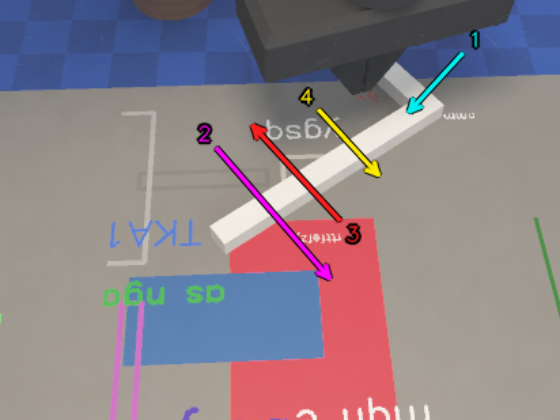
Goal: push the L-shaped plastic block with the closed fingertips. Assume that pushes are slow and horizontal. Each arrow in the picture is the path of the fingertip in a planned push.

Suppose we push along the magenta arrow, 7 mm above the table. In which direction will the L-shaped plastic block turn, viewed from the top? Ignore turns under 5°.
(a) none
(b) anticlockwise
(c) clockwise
b
